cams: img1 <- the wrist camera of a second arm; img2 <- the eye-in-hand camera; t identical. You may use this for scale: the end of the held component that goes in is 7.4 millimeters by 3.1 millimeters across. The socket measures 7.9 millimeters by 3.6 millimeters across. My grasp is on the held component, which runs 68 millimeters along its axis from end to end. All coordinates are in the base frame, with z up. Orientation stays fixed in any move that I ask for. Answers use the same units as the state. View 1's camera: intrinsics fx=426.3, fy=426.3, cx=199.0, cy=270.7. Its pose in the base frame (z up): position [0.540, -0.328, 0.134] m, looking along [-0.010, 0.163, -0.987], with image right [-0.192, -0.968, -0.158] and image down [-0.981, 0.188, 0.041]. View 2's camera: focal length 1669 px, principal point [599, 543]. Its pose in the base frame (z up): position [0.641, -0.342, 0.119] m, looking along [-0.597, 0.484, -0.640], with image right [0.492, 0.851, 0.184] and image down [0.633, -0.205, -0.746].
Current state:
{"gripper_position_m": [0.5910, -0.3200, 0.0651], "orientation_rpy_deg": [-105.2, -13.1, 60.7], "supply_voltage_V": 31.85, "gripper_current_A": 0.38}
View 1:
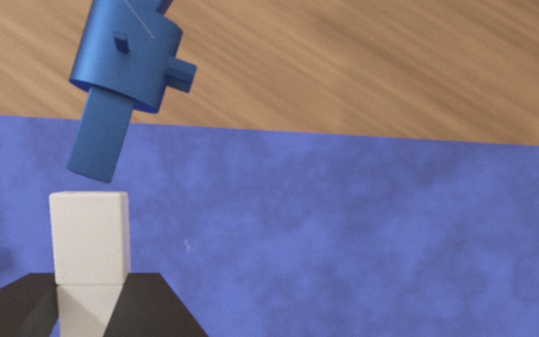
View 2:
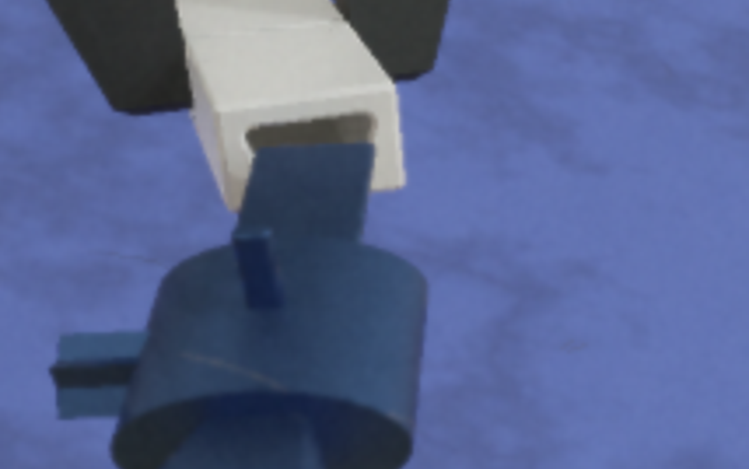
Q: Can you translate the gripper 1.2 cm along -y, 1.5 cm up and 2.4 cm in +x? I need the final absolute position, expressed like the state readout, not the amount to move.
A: [0.6150, -0.3320, 0.0801]
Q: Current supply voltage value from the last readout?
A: 31.85 V
